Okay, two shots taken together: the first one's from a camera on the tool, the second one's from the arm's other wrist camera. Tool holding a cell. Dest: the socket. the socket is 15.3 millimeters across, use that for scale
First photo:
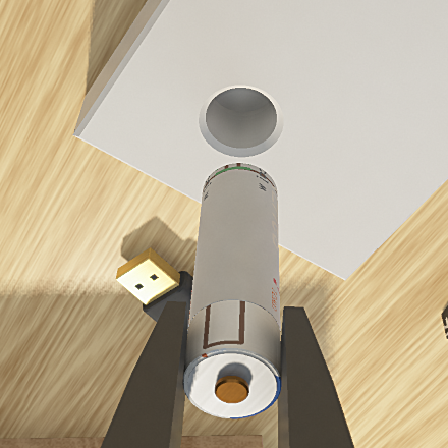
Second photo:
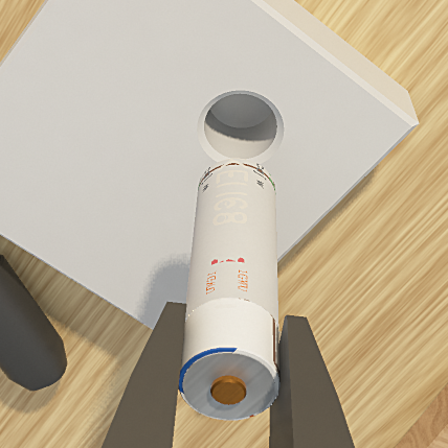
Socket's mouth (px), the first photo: (241, 122)
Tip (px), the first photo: (239, 193)
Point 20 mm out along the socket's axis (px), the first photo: (238, 177)
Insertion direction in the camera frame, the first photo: [0.04, -0.60, 0.80]
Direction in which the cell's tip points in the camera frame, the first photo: [0.04, -0.55, 0.83]
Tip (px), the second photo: (236, 190)
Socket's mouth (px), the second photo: (240, 130)
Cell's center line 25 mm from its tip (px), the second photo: (233, 274)
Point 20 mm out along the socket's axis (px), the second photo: (239, 177)
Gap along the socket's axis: 25.2 mm
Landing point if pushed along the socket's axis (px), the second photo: (238, 129)
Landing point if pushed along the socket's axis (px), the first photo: (242, 122)
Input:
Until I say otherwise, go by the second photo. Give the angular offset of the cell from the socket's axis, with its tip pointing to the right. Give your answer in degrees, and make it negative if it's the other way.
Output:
0.3
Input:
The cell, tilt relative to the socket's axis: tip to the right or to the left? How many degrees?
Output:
0.3 degrees right
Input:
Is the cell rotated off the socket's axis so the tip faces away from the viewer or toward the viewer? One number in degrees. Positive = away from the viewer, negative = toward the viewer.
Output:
-3.2
